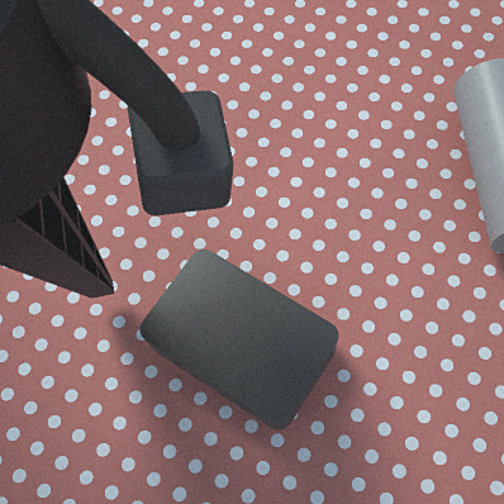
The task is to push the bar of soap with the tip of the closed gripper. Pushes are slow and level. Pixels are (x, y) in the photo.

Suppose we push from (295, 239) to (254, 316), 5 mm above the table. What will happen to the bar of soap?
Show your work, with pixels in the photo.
In the photo, it goes mostly down.
The center of mass is at (241, 338). Projected to the push's height, it's at (242, 342).
The push's line passes through the center of mass.
Pushing down, through the center of mass, slides it with almost no turn.
Answer: It slides along with almost no turn.
